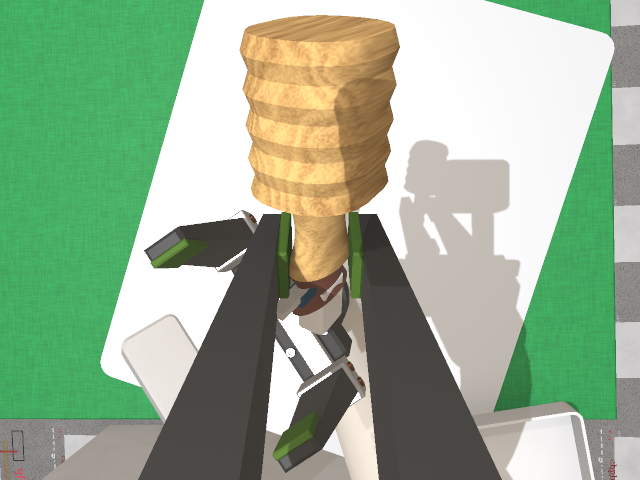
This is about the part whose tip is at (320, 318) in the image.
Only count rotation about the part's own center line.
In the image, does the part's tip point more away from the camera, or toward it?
away
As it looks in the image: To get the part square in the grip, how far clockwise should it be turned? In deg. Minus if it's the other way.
-30.7
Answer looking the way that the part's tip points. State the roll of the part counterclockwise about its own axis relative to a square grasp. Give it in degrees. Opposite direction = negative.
-30.7
